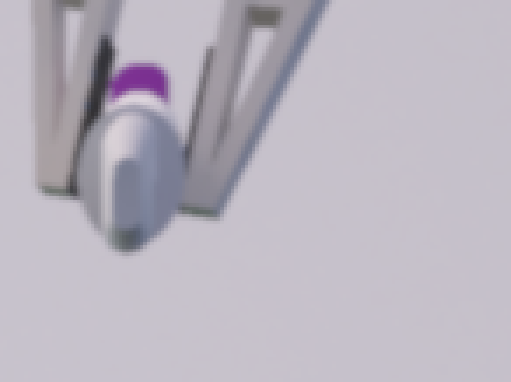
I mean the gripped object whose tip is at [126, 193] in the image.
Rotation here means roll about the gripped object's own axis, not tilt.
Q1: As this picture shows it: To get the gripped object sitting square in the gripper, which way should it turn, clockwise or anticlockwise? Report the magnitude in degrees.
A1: 7° clockwise

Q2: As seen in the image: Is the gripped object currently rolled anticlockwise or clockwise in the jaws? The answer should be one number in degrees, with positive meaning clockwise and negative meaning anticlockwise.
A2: -7

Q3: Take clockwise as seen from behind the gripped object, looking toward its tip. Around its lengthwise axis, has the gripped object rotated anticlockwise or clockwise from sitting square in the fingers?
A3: clockwise

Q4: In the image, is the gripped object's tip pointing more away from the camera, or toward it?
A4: toward
